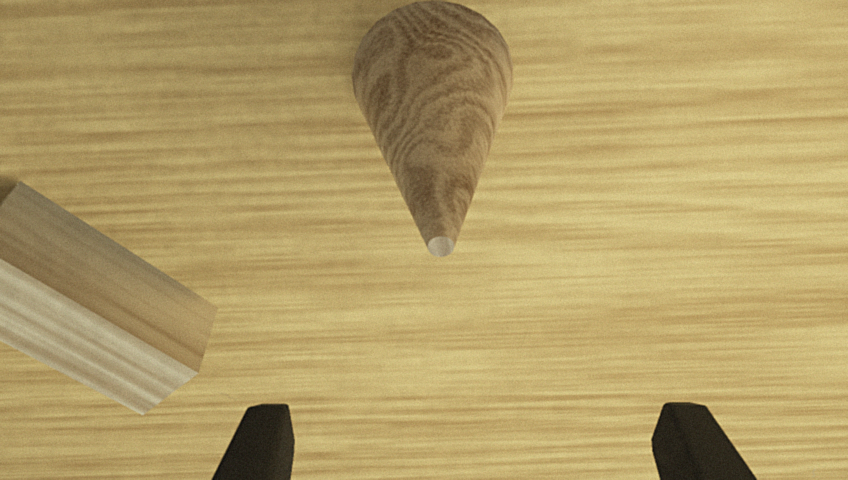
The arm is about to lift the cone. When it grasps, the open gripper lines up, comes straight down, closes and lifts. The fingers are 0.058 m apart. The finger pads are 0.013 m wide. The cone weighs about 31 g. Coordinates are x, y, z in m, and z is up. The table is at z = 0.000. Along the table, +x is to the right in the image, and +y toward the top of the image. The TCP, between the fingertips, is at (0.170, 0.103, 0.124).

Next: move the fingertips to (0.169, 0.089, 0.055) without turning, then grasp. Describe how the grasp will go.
A finger catches its edge, and pushes it aside.
